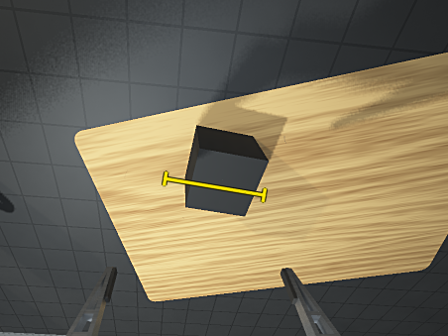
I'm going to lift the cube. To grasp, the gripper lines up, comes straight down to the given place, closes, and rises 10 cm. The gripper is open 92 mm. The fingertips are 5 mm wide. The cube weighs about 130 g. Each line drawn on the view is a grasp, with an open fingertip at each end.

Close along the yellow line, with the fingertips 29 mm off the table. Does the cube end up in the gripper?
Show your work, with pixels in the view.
Open fingertips: (165, 178) and (264, 195)
Way in: clear.
The fingers overlap it by 23 mm from their tips.
Width at the pads: 52 mm
Once gripped, the pads press on it head-on.
Weight: about 130 g
Center of mass: (220, 170), 16 mm horizontally from the middle of where it's gripped
The pads can hold that.
Answer: Yes
